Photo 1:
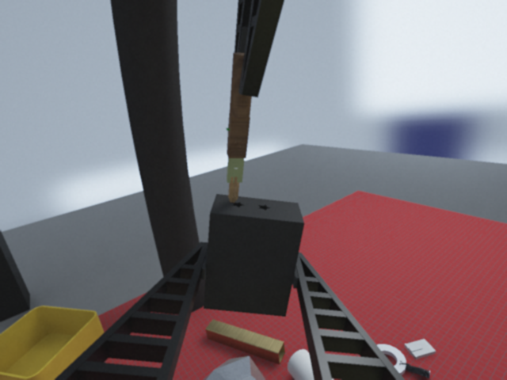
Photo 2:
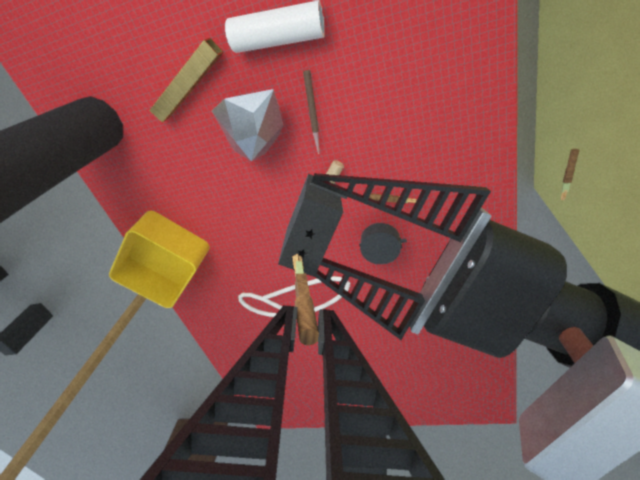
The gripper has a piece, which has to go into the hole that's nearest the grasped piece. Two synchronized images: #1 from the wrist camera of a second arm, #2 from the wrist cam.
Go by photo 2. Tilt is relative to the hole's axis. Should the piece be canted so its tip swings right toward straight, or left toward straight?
Right
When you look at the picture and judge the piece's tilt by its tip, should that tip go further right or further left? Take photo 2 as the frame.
The tip should go further right.
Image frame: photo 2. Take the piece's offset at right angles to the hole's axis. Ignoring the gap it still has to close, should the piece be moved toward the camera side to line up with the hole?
Yes
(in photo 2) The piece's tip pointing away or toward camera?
toward
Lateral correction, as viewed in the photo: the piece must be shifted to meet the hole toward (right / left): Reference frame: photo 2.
Right
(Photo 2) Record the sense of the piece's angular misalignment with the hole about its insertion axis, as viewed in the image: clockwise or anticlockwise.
anticlockwise
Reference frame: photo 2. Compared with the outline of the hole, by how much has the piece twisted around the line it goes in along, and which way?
Anticlockwise, 16°.
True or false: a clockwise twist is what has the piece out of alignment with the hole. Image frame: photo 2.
False
